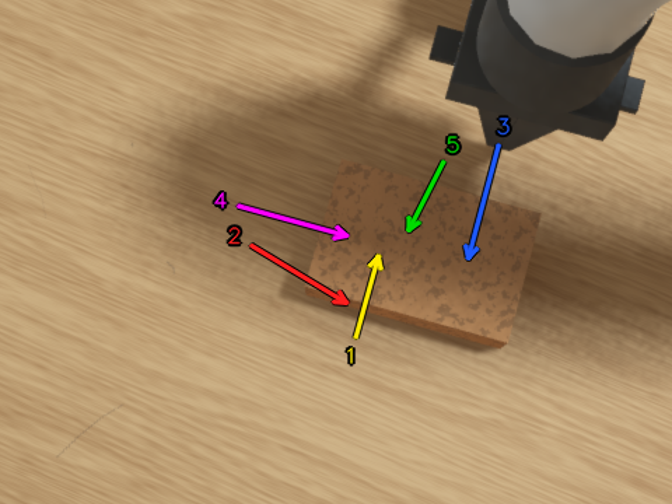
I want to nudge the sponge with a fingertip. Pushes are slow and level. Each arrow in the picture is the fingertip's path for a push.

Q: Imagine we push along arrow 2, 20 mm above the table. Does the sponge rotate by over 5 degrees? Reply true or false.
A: true
